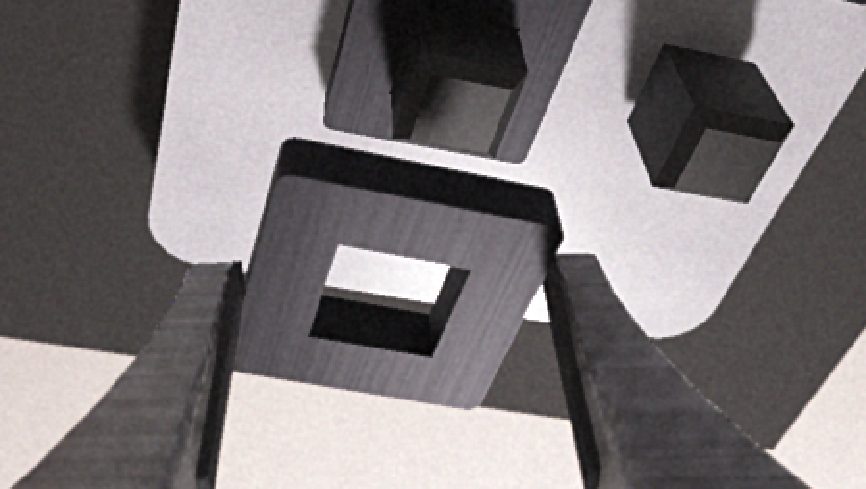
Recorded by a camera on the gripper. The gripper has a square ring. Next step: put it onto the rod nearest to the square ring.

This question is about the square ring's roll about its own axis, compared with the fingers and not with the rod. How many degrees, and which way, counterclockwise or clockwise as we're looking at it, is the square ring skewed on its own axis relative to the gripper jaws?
17 degrees clockwise
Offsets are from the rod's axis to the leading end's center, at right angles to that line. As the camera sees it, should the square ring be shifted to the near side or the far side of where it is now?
the near side
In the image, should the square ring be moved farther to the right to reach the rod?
Yes
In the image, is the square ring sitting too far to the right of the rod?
No
